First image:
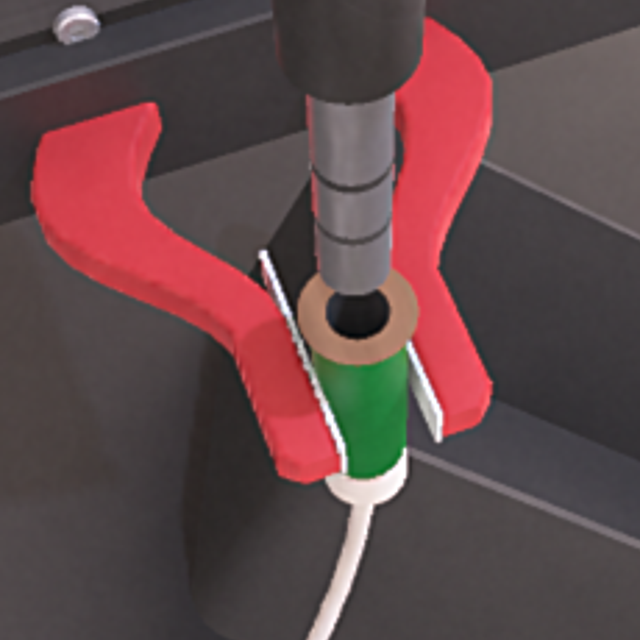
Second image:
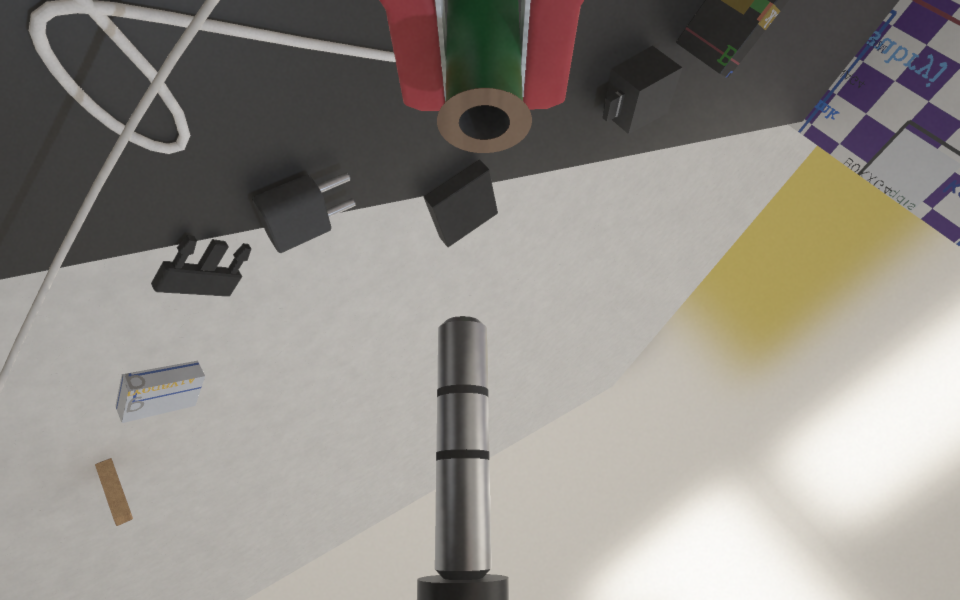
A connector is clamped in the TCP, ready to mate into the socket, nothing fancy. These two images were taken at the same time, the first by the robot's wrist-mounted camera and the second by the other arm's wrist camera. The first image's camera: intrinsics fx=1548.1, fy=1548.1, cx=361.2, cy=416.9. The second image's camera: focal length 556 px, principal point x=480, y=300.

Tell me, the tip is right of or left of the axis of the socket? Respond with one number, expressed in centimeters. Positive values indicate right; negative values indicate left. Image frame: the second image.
-0.29
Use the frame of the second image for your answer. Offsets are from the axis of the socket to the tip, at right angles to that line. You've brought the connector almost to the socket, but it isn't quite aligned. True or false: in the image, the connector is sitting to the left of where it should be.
True
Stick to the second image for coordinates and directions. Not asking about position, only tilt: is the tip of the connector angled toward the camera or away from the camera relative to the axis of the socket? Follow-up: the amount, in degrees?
Toward, 1°
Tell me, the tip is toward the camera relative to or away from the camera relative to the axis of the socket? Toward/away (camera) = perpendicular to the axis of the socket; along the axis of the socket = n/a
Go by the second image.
Away
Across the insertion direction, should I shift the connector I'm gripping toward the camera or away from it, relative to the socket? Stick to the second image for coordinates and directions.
I should shift it toward the camera.
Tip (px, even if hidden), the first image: x=354, y=268
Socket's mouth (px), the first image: x=357, y=311
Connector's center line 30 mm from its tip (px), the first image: x=349, y=44
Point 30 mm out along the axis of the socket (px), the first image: x=349, y=135
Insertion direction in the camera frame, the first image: [0.02, 0.44, 0.90]
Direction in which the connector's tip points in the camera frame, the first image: [0.01, 0.42, 0.91]
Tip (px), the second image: x=462, y=321
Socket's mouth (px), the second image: x=484, y=122
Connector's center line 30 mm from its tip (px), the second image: x=463, y=578
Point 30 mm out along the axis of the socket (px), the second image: x=487, y=339
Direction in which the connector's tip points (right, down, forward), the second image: [-0.01, -0.93, 0.37]
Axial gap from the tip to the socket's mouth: 2.44 cm
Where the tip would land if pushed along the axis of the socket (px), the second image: x=463, y=166
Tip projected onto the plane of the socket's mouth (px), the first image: x=360, y=397
